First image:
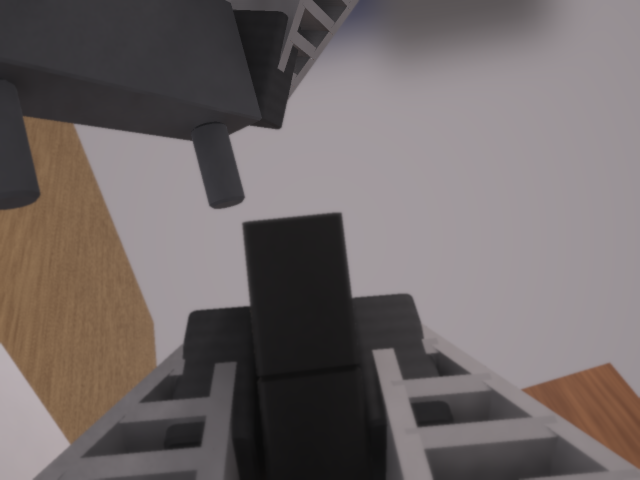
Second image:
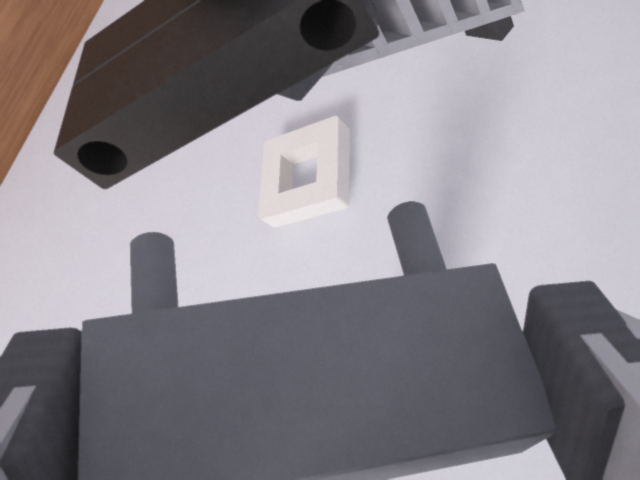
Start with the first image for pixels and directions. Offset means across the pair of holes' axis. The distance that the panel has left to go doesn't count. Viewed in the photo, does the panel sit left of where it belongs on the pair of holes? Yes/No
Yes
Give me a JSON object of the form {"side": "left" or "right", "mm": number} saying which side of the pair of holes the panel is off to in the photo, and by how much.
{"side": "left", "mm": 22.6}
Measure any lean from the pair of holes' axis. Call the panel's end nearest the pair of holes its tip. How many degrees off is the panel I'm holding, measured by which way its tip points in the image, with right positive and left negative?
9°
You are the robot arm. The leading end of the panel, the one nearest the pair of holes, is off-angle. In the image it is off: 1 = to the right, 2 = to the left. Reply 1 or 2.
1
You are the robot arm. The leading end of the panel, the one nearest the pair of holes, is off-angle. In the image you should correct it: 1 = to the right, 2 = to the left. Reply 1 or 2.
2
